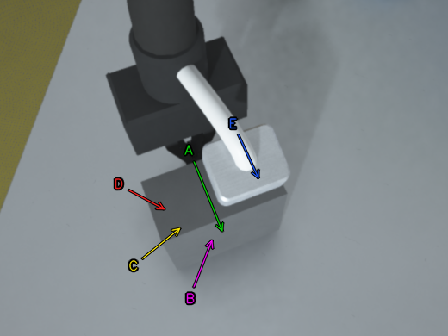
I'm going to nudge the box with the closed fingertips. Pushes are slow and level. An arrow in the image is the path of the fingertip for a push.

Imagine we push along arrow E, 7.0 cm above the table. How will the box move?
It slides, and turns clockwise by about 25° (seen from above).
